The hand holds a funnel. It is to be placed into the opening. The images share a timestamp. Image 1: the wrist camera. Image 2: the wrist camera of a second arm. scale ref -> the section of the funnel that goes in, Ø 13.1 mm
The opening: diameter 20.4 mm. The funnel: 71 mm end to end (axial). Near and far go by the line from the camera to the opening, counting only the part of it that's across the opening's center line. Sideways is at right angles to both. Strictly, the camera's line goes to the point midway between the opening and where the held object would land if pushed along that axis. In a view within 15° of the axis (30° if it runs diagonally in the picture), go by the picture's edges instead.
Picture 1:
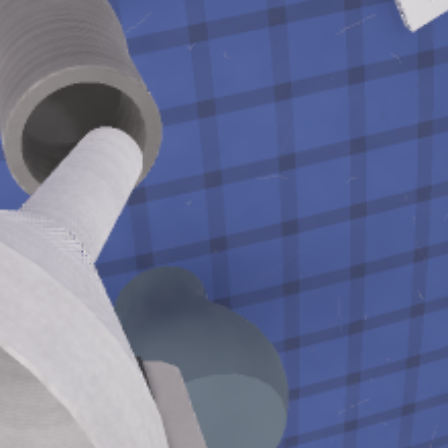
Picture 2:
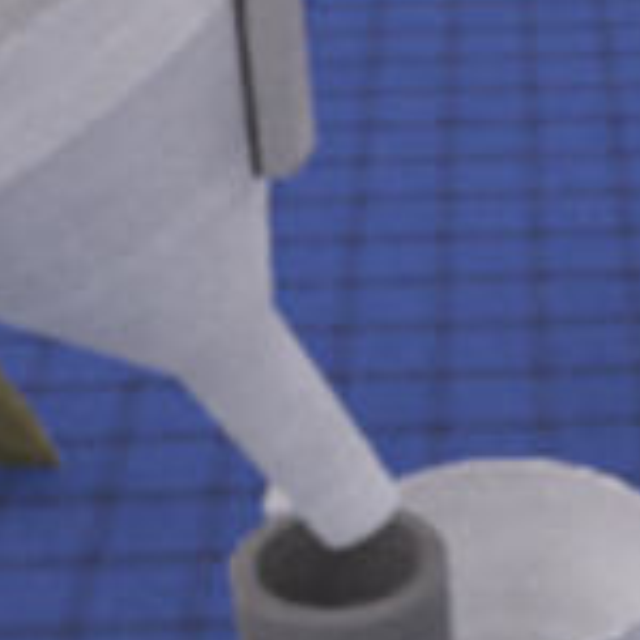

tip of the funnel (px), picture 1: (110, 157)
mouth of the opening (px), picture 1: (84, 140)
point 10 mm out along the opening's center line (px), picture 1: (95, 170)
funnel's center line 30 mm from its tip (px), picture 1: (36, 264)
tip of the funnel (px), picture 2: (361, 516)
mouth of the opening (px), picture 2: (339, 558)
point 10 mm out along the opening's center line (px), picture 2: (332, 488)
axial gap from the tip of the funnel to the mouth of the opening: 6.3 mm
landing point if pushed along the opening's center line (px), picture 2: (365, 559)
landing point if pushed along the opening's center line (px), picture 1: (103, 139)

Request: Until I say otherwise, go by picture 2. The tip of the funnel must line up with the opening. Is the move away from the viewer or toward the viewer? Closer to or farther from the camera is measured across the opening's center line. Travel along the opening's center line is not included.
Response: away

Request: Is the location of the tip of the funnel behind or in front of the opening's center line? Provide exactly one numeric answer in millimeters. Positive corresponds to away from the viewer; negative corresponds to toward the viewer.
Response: -0.8

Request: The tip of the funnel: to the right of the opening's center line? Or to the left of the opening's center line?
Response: right

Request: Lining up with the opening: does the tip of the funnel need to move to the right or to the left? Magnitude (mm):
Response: left, 3.0 mm

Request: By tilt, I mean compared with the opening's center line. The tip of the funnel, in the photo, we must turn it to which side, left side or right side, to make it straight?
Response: left

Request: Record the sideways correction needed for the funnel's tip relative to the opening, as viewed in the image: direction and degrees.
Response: Left, 29.3°

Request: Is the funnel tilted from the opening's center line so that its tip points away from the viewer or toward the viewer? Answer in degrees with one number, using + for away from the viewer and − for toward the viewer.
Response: -5.9

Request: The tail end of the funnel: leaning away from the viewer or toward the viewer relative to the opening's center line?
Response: away
